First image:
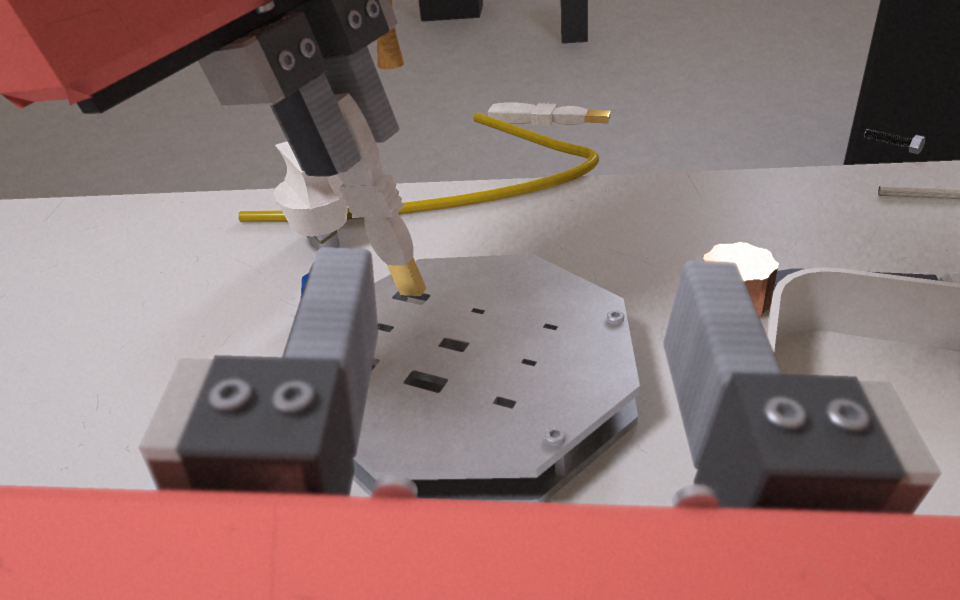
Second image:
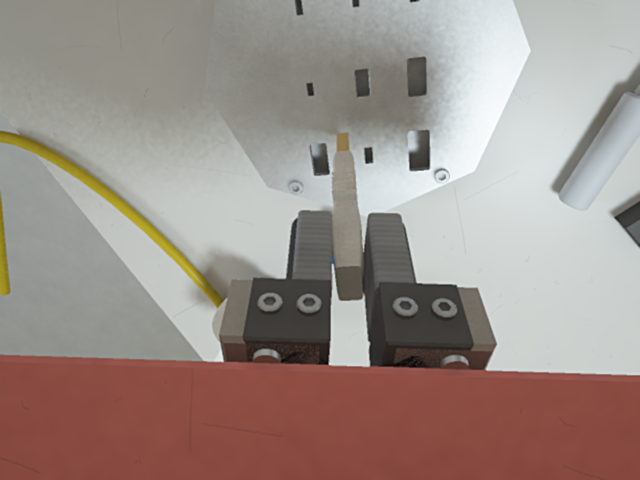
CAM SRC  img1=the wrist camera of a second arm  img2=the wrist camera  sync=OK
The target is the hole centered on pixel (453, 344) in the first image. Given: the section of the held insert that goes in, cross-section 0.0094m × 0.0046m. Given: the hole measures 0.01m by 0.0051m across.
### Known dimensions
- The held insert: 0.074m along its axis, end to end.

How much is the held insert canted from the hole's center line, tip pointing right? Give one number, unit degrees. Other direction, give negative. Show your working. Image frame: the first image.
Tip at (413, 291)
30 mm back along its center line: (382, 221)
If it were straight, that would be at (401, 219)
The difference has a component of 19.0 px left
At about 2.98 px/mm, that's 19.0 / 2.98 = 6.4 mm
Its rear end leans asin(6.4 / 30) = 12° that way, so its tip points right
Final answer: 12

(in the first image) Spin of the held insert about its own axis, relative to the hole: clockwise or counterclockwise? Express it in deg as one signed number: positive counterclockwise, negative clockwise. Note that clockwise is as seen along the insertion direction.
-2

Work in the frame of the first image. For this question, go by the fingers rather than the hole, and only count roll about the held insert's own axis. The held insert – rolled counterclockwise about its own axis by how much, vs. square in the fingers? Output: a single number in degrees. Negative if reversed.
8

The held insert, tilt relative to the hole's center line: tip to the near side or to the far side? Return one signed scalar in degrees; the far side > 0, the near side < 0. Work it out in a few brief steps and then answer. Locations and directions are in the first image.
Tip at (413, 291)
30 mm back along its center line: (382, 221)
If it were straight, that would be at (401, 219)
The difference has a component of 2.2 px to the far side
At about 1.45 px/mm, that's 2.2 / 1.45 = 1.5 mm
Its rear end leans asin(1.5 / 30) = 3° that way, so its tip points to the near side
Final answer: -3

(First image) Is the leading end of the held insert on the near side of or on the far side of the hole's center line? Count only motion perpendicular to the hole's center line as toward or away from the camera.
far side

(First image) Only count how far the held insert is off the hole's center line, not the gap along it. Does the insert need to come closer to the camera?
Yes.

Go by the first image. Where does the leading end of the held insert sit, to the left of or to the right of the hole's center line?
left

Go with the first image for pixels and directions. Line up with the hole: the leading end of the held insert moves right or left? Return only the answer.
right
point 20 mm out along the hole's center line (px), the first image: (447, 298)
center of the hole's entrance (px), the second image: (362, 83)
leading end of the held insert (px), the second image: (343, 143)
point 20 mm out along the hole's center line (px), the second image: (360, 94)
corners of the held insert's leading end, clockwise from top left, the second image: (336, 133), (348, 132), (349, 153), (338, 154)
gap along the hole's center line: 12.5 mm
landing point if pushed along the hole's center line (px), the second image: (345, 134)
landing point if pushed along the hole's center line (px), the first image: (418, 319)
